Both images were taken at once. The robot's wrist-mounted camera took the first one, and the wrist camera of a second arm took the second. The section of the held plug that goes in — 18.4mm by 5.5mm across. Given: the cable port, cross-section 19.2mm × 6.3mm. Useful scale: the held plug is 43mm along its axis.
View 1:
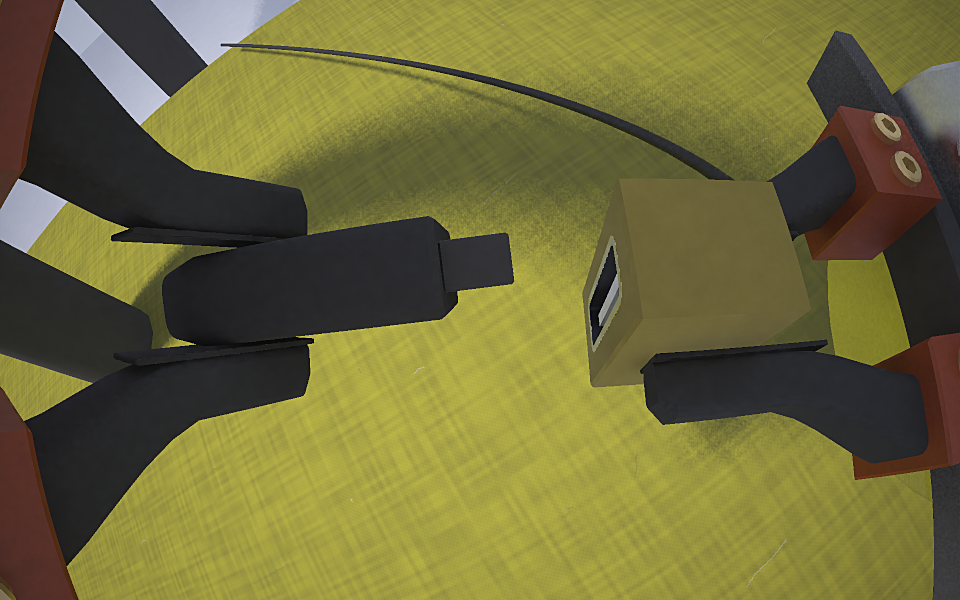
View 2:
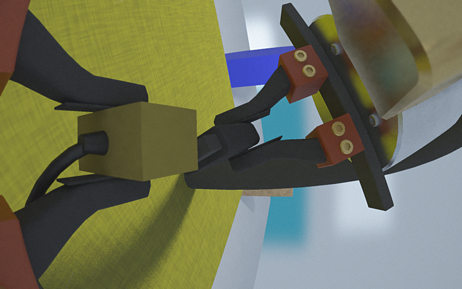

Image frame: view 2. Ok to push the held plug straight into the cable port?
No. Swing the held plug's back end 5 degrees toward the bottom of the picture, pivoting on its tip. Turn it 26 degrees anticlockwise, as seen from its back end. Shift the held plug 5 mm toward the top of the picture and 2 mm further from the camera. Then slide it straight in.

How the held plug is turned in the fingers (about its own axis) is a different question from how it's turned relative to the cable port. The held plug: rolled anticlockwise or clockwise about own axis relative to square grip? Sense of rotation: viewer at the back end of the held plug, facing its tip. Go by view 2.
clockwise

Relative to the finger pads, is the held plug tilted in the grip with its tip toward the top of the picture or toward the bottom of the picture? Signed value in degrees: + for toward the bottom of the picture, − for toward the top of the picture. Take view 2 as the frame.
6

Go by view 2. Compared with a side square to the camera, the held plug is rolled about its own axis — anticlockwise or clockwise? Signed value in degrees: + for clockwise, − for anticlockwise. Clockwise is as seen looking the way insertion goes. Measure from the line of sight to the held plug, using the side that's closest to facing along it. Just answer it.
13
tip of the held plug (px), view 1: [508, 259]
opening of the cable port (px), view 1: [602, 300]
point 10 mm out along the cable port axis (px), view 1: [522, 304]
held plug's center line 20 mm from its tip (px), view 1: [351, 280]
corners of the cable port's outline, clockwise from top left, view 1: [612, 241], [620, 294], [593, 347], [589, 305]
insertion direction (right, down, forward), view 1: [1.00, -0.04, -0.06]
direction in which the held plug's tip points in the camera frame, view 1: [0.99, -0.12, -0.03]
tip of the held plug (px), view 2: [187, 155]
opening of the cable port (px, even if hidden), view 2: [157, 141]
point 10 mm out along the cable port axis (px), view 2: [178, 140]
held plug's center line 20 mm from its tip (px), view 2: [217, 147]
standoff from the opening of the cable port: 12 mm
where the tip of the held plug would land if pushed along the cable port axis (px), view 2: [163, 158]
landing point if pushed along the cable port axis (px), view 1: [600, 256]
